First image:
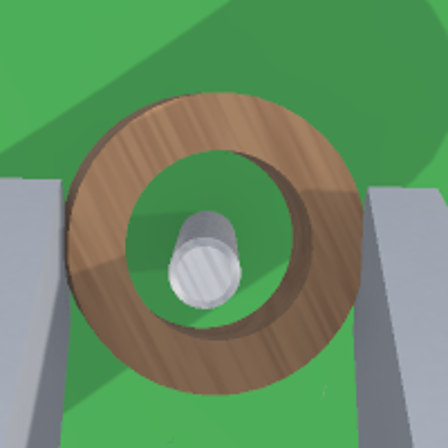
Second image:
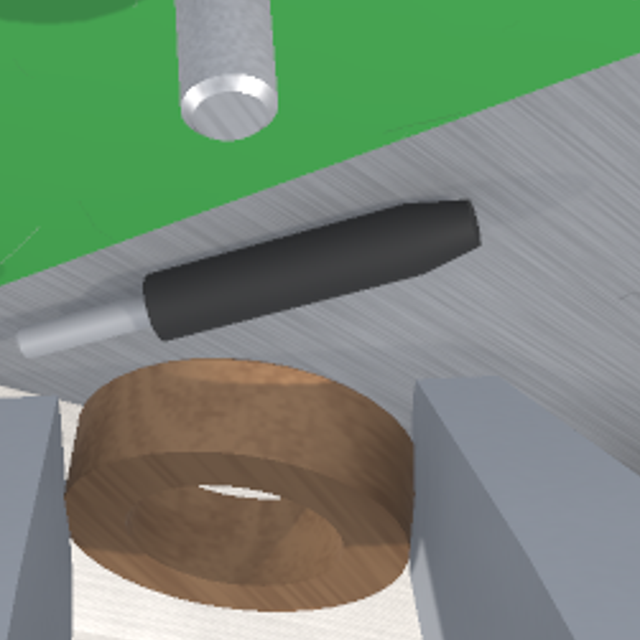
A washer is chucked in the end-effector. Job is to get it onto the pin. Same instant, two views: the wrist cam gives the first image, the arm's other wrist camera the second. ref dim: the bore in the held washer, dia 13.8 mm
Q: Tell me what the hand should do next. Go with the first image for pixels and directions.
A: Tilt the washer's back end 10 degrees to the left, pivoting on its leading end. Move the washer 5.1 mm toward the bottom of the picture. Then slide it straight on.
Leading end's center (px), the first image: (204, 238)
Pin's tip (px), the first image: (204, 273)
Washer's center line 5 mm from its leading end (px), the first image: (216, 244)
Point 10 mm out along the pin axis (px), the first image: (203, 286)
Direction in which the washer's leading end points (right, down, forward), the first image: [-0.22, -0.14, 0.97]
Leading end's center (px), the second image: (246, 447)
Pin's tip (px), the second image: (229, 116)
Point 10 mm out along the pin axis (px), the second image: (238, 237)
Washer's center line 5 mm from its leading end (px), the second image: (236, 516)
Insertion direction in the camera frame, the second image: [-0.03, -0.89, 0.45]
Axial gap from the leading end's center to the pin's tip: 22.9 mm
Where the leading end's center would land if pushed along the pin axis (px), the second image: (228, 164)
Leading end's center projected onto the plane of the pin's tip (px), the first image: (206, 218)
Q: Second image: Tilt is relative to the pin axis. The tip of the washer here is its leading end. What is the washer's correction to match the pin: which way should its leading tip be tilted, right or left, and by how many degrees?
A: Left, 10 degrees
